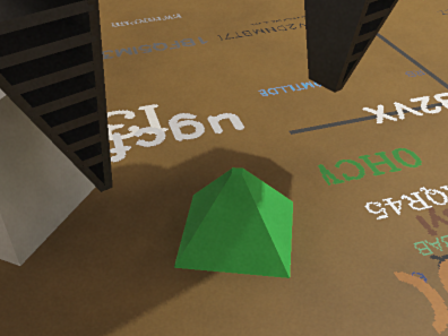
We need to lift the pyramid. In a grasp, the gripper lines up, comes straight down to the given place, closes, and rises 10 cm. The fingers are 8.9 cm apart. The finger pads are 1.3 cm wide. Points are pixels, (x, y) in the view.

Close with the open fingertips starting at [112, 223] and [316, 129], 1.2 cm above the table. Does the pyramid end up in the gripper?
No.
